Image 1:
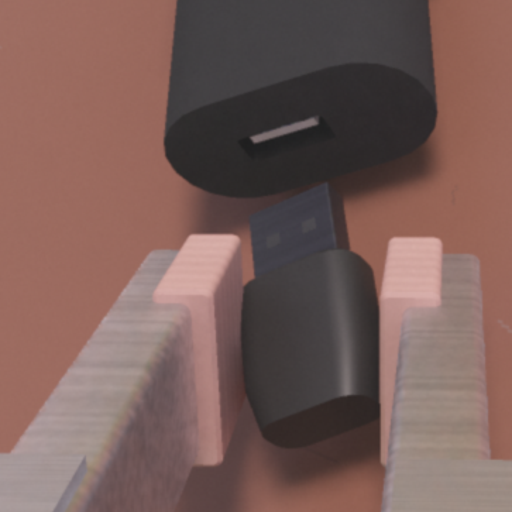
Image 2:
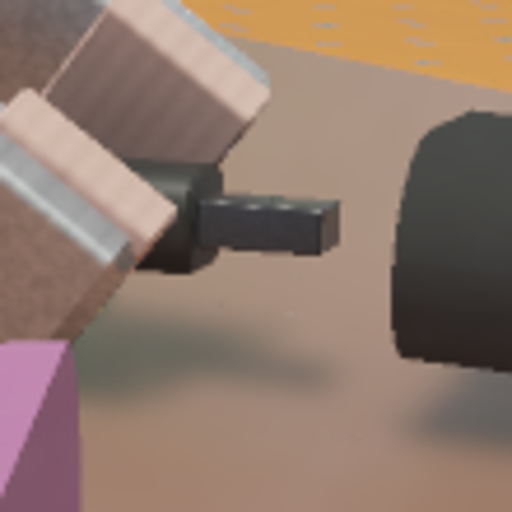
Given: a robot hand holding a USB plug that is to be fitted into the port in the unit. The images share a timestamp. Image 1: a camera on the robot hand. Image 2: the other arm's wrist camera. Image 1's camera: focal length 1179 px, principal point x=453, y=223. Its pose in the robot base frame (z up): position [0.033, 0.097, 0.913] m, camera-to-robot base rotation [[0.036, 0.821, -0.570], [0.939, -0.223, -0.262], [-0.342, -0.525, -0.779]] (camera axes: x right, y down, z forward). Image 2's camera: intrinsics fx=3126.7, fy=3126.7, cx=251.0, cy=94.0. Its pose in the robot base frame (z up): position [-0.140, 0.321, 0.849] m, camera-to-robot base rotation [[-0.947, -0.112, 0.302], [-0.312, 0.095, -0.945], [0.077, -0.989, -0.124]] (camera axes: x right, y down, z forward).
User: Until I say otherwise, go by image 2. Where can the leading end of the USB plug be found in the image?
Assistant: x=330, y=228
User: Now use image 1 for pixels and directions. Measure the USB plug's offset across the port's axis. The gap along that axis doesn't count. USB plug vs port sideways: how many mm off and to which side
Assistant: 1 mm, right
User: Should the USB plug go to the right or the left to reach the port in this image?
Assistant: The left
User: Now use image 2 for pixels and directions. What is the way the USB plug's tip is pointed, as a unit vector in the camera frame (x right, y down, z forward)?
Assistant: [0.98, 0.07, -0.17]
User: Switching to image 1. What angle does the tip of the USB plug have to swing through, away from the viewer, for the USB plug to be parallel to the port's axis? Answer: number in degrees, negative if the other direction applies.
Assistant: -0.9
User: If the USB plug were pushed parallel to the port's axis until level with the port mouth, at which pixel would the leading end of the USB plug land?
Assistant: x=296, y=142
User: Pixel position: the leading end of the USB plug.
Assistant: x=295, y=206
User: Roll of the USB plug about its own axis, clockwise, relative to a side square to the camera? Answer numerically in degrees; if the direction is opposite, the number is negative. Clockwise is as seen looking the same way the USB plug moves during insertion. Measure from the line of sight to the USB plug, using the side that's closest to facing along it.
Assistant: -26.1
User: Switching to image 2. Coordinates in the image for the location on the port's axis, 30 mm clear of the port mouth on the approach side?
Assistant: x=144, y=191
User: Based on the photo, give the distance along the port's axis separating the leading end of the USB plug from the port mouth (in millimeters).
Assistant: 11 mm
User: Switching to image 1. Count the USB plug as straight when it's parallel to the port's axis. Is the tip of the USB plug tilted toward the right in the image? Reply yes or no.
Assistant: no
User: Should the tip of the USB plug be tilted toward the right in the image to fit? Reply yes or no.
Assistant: yes
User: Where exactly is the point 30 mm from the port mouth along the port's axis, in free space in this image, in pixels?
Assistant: x=284, y=328
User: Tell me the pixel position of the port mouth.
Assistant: x=286, y=139
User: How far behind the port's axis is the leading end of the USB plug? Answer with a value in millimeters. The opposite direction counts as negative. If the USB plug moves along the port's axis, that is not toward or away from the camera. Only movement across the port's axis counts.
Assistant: 1
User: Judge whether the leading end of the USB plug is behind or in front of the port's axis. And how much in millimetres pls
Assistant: Behind, 1 mm
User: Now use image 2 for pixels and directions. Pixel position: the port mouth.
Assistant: x=444, y=228
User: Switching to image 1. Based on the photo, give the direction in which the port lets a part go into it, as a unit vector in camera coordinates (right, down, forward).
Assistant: [-0.07, -0.81, 0.58]
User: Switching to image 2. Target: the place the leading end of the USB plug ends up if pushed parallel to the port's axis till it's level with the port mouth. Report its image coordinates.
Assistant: x=442, y=242
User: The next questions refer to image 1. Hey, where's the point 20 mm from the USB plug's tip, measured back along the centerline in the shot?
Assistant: x=311, y=335
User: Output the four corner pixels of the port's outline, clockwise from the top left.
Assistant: x=236, y=140, x=320, y=114, x=337, y=137, x=254, y=162
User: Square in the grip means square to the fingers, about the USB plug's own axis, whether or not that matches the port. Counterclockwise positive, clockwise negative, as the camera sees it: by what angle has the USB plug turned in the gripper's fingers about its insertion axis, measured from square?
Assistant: 24.8°
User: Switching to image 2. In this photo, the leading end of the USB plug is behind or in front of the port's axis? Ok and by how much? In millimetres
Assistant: In front, 1 mm
